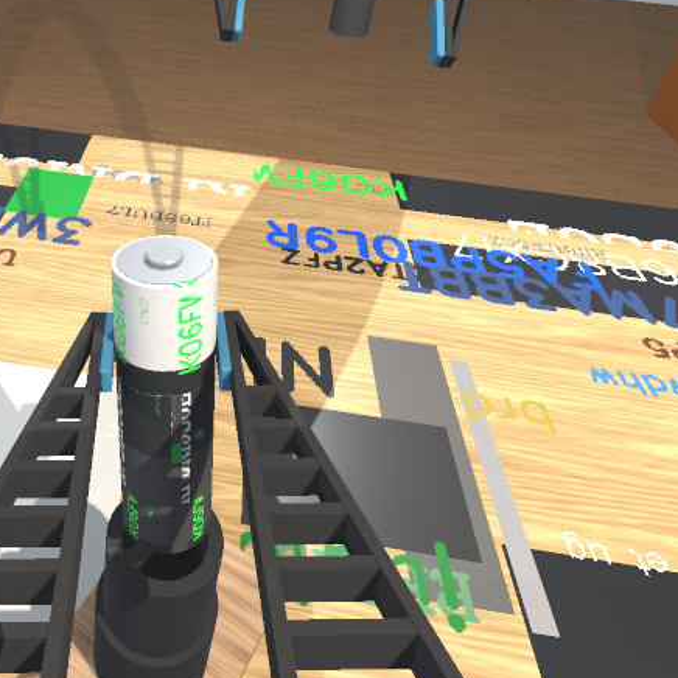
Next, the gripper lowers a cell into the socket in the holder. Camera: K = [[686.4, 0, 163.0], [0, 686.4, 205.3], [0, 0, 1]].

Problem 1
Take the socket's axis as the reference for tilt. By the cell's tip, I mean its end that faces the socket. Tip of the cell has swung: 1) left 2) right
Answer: 2

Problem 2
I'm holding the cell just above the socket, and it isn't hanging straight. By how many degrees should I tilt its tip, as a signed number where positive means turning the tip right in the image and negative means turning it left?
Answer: -5.7°

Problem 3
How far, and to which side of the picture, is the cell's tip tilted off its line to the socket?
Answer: 5.7° to the right

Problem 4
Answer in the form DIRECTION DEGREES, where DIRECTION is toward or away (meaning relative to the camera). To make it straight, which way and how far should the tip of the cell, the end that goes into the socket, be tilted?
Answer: away 7.6
